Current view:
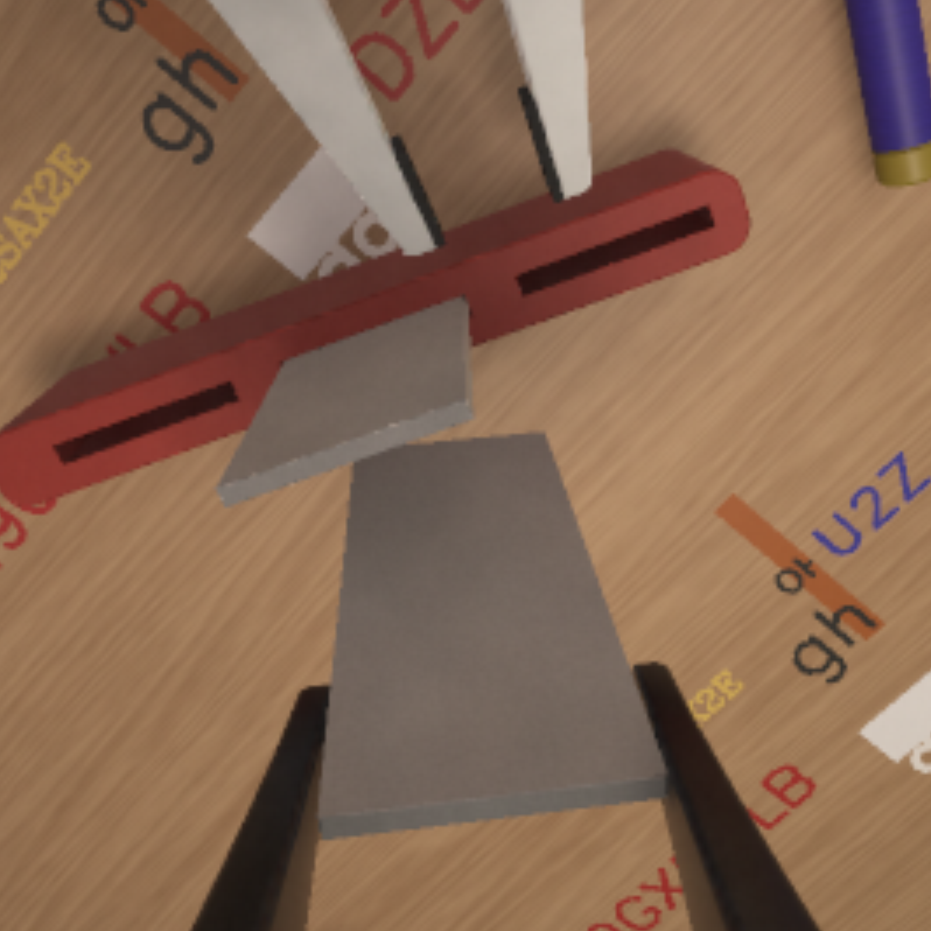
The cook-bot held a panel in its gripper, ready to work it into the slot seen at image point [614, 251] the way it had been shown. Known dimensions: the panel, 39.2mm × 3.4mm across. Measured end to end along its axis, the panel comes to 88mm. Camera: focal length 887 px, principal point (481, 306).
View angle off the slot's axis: 16°
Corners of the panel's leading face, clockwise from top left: (354, 448), (544, 431), (545, 445), (355, 463)
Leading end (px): (450, 447)
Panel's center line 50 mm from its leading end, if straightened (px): (448, 589)
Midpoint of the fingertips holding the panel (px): (484, 684)
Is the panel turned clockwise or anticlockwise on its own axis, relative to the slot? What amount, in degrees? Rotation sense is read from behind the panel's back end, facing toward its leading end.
Clockwise, 17°
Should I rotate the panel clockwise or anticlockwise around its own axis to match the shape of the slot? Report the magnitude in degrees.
Anticlockwise, 17°
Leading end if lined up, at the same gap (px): (618, 256)
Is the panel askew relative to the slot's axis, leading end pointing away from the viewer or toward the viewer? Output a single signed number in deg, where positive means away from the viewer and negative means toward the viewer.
-2
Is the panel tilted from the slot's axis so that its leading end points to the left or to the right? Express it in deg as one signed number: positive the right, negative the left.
-3
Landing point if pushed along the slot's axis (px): (450, 439)
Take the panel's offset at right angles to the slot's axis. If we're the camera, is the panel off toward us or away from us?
away from us
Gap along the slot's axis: 3.9 mm
